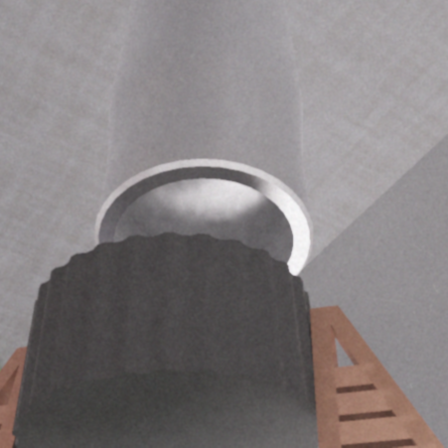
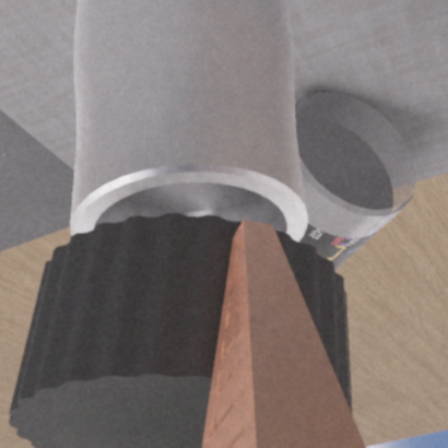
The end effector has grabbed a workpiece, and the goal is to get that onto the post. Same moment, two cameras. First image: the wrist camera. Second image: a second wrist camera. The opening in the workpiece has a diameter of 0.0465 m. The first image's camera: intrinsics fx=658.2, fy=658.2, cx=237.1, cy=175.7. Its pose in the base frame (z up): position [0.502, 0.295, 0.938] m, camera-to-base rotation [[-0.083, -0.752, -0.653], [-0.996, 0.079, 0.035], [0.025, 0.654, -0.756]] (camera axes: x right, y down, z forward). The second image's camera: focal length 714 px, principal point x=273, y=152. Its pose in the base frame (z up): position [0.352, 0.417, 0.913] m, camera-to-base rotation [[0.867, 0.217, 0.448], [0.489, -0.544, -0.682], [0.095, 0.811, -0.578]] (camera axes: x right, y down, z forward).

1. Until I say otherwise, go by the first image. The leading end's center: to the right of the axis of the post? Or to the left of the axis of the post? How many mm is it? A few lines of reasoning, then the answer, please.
Leading end at x=174, y=314, post at x=204, y=246
Gap along the axis ≈ 15.1 mm
Pushed straight on, it lands at x=178, y=255
Its miss has a component of 26.1 px to the left
Scale that way ≈ 4.86 px/mm
Offset = 26.1 / 4.86 = 5.4 mm
=> Left, 5.4 mm

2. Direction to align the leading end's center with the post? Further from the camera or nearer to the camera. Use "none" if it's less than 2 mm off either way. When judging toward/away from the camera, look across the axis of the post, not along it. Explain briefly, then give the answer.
The first image: leading end at x=174, y=314, post at x=204, y=246
The second image: leading end at x=196, y=294, post at x=191, y=235
Let g be the gap along the axis, d the offset away from the first image's camera, and s the offset to the right in the first image
s ≈ -5.4 mm
In the first image it looks 13.0 mm out along the axis: 0.73 g + 0.68 d + 0.02 s = 13.0
In the second image it looks 10.2 mm out along the axis: 0.87 g - 0.27 d + 0.41 s = 10.2
Solving: g = 15.2 mm, d = 3.0 mm
=> Nearer

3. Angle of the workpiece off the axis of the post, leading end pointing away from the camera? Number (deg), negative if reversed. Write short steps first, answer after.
Leading end at x=174, y=314
20 mm back along its center line: x=173, y=418
If it were straight, that would be at x=169, y=412
The difference has a component of 7.1 px further from the camera
At about 3.08 px/mm, that's 7.1 / 3.08 = 2.3 mm
Its back end leans asin(2.3 / 20) = 7° that way, so its leading end points nearer to the camera
=> -7

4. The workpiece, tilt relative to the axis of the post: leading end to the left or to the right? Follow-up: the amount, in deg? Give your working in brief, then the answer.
Leading end at x=174, y=314
20 mm back along its center line: x=173, y=418
If it were straight, that would be at x=169, y=412
The difference has a component of 4.6 px to the right
At about 5.96 px/mm, that's 4.6 / 5.96 = 0.8 mm
Its back end leans asin(0.8 / 20) = 2° that way, so its leading end points to the left
=> Left, 2°
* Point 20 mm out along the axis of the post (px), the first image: x=203, y=327
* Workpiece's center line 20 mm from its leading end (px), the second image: x=185, y=412
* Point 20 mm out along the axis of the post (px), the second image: x=195, y=335
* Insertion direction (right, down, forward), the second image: [-0.10, -0.81, 0.58]
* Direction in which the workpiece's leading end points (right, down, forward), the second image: [0.02, -0.79, 0.61]
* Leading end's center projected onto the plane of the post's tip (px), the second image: x=193, y=218

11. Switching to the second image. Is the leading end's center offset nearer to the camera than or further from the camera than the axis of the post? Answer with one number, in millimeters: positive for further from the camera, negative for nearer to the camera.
-6.1
